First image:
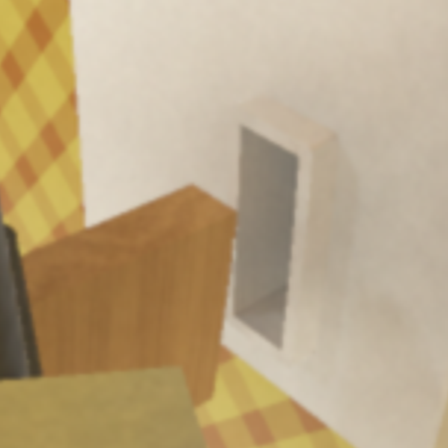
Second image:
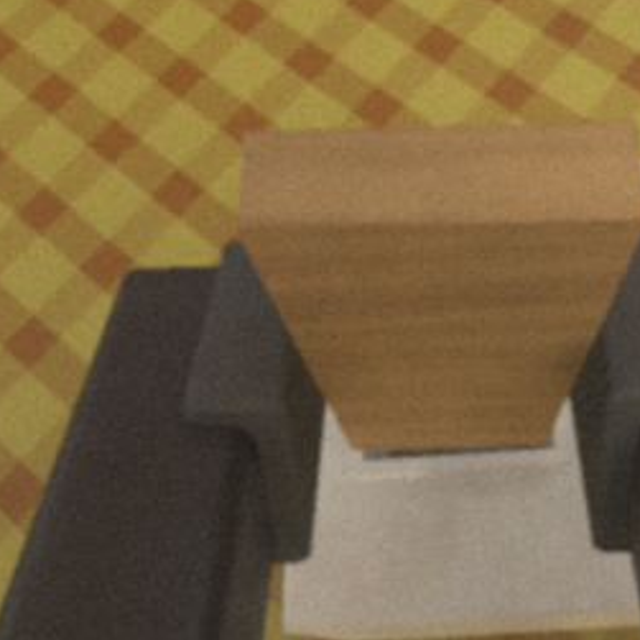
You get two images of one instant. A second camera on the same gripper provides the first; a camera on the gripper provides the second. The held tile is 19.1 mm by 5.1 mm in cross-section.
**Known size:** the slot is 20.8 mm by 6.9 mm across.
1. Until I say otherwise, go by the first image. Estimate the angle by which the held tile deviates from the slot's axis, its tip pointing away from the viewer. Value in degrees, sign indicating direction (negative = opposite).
4

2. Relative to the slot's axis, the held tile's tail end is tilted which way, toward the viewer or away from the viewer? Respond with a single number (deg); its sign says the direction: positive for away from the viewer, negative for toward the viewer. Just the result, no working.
-4

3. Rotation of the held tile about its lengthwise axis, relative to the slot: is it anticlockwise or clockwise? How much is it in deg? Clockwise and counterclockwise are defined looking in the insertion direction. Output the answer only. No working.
1° clockwise

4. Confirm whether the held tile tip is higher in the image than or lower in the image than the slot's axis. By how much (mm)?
1.6 mm lower

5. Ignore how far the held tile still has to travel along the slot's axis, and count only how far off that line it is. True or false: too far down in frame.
True

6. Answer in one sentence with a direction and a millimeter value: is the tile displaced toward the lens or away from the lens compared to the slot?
It is displaced 1.0 mm toward the lens.

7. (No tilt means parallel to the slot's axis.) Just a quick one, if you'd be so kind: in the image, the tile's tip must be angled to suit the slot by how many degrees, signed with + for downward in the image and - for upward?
-2°
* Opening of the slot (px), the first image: (263, 242)
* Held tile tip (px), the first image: (206, 294)
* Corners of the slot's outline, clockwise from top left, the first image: (240, 123), (299, 156), (281, 352), (231, 315)
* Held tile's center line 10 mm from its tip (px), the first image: (113, 341)
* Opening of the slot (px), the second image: (456, 423)
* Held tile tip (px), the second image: (448, 422)
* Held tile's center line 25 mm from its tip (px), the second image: (446, 355)
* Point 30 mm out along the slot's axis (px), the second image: (432, 339)
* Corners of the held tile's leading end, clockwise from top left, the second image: (353, 399), (542, 393), (545, 445), (352, 451)
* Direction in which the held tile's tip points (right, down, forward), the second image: [0.00, 0.41, 0.91]
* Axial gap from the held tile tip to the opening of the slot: 8.5 mm
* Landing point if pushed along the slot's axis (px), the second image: (454, 440)
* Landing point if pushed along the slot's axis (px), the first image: (277, 255)
